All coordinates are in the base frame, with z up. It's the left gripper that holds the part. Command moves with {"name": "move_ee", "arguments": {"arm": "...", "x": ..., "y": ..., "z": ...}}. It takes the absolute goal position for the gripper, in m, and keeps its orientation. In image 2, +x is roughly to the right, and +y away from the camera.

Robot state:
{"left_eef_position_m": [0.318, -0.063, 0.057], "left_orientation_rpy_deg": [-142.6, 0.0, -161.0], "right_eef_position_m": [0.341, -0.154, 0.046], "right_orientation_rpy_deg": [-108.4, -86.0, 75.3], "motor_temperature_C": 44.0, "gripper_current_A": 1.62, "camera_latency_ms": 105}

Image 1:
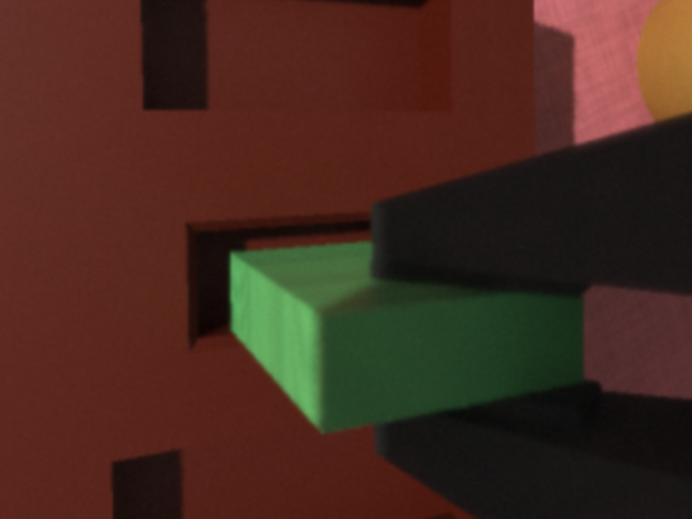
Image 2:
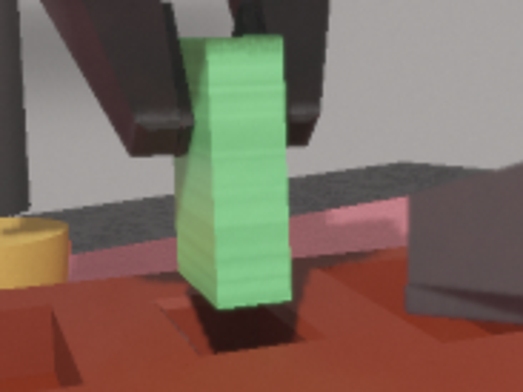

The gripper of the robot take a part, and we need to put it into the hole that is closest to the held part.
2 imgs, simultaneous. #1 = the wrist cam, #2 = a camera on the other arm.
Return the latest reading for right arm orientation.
[-108.4, -86.0, 75.3]
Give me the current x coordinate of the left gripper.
0.318
